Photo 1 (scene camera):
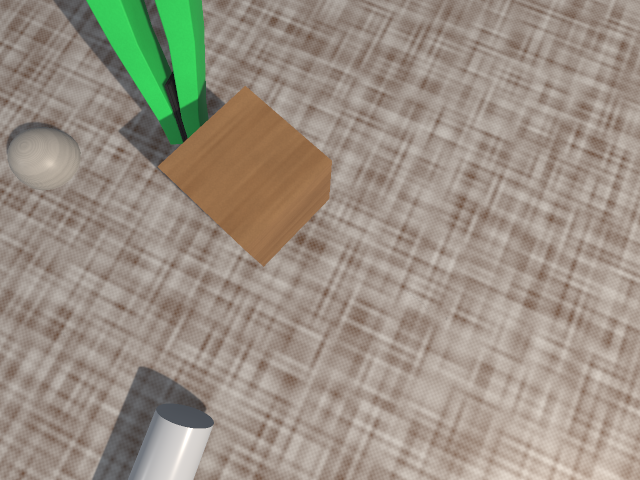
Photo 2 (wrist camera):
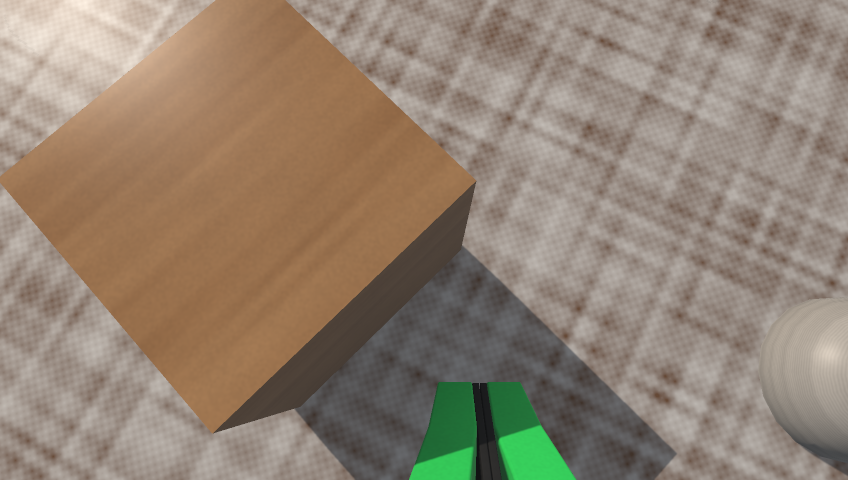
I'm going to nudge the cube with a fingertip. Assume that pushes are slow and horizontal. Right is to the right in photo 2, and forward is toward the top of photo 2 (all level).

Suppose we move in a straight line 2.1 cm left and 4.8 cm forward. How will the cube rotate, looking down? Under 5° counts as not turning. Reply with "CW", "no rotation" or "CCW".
CCW

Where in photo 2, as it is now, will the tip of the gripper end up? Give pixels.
(391, 224)

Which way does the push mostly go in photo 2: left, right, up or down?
up
